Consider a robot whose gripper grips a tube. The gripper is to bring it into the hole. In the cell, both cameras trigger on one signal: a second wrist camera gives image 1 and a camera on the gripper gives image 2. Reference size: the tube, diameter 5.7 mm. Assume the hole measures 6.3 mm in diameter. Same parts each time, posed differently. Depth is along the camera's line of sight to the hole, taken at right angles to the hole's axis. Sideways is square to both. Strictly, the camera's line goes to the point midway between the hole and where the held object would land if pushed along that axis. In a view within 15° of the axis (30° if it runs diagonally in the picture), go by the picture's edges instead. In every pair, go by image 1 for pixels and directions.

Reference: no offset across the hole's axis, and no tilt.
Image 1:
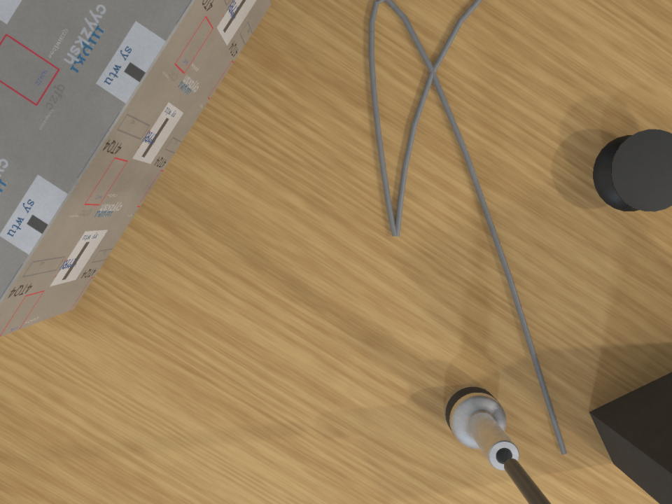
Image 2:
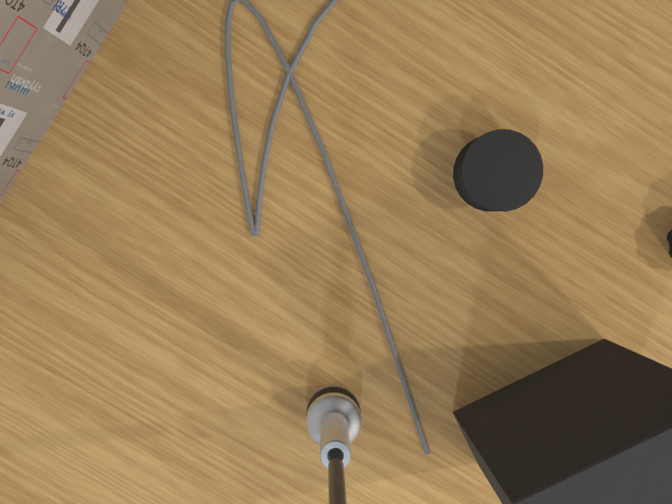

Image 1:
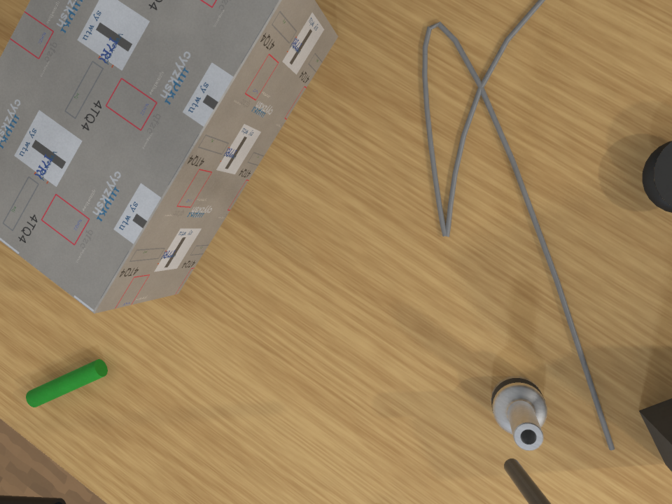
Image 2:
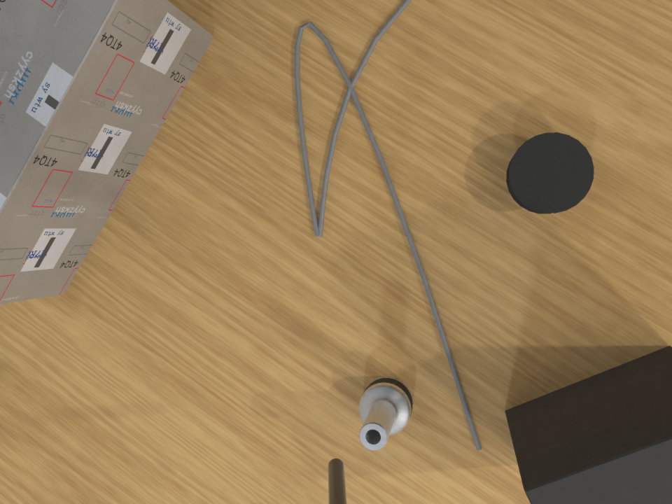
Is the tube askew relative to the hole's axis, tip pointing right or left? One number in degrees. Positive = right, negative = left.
-12
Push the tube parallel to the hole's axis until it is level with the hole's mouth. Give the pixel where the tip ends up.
(505, 436)
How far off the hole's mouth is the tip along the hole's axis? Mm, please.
30.2 mm

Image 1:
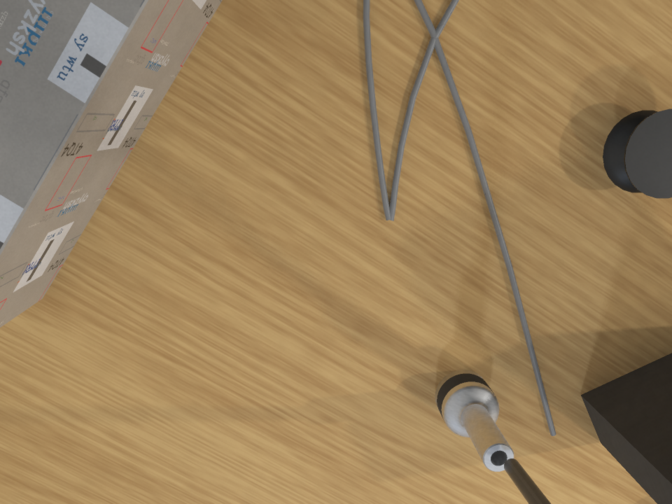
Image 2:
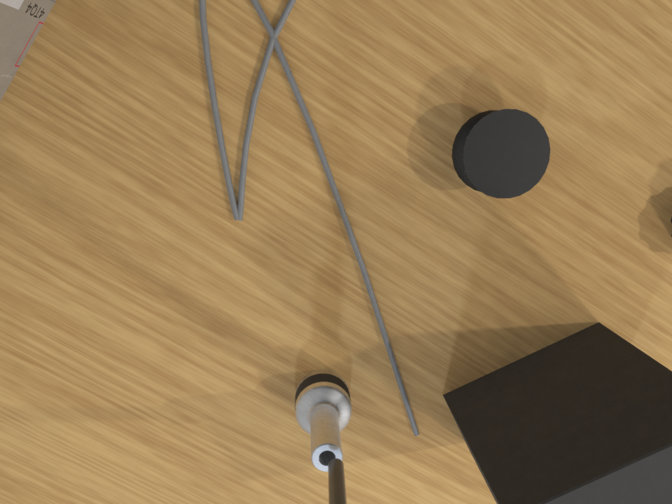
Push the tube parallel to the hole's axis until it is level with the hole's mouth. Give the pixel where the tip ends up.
(506, 458)
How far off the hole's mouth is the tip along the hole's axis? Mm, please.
5.2 mm
